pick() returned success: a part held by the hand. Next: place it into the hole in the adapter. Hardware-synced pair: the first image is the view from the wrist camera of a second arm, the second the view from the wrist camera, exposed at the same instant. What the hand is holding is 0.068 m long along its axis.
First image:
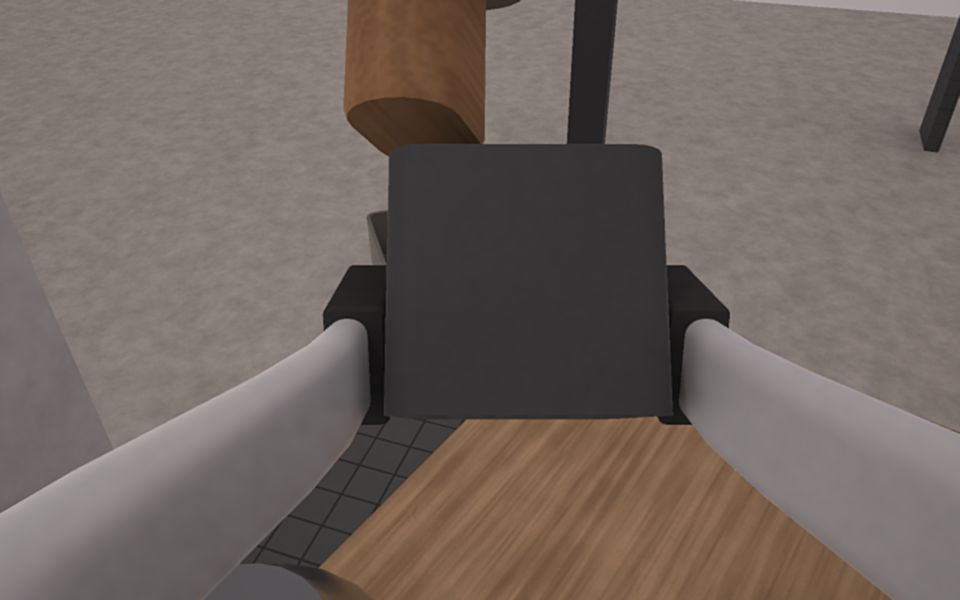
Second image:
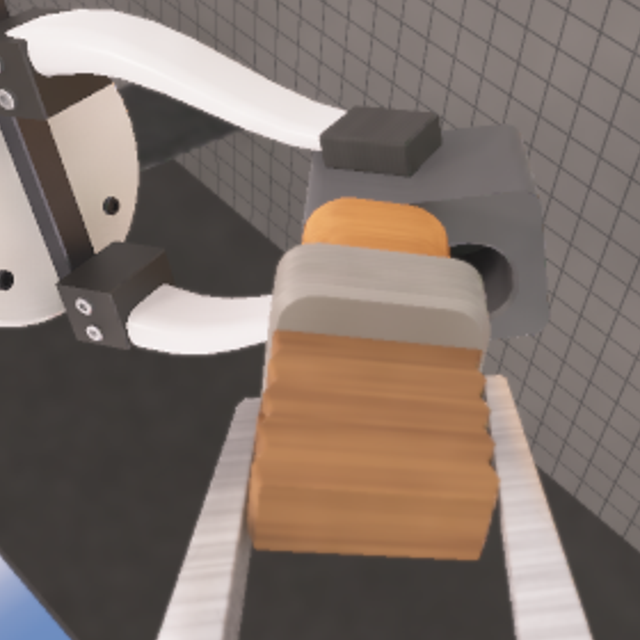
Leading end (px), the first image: (417, 134)
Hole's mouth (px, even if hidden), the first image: (533, 204)
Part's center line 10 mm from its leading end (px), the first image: (418, 65)
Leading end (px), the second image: (376, 238)
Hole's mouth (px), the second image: (445, 287)
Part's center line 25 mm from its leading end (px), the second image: (376, 318)
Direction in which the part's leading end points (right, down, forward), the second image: [-0.13, -0.54, 0.83]
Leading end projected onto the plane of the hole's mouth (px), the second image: (376, 220)
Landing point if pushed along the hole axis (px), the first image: (416, 181)
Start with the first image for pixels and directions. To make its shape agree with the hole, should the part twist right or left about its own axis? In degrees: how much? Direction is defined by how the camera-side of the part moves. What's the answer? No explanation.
Right, 16 degrees
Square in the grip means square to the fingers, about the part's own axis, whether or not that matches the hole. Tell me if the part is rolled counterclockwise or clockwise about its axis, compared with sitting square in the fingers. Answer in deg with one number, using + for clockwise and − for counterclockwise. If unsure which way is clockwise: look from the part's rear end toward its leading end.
13
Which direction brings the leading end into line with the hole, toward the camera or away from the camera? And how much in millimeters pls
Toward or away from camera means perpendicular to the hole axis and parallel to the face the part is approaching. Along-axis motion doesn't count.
Away, 10.9 mm
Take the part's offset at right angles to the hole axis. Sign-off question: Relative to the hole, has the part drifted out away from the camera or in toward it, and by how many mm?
In toward the camera, 10.9 mm
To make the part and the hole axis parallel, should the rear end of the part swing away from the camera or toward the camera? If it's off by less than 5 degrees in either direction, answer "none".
none
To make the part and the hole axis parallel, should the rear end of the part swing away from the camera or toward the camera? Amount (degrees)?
0 degrees
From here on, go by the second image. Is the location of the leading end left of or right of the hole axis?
Left
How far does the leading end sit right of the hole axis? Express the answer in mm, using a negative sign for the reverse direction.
-12.2
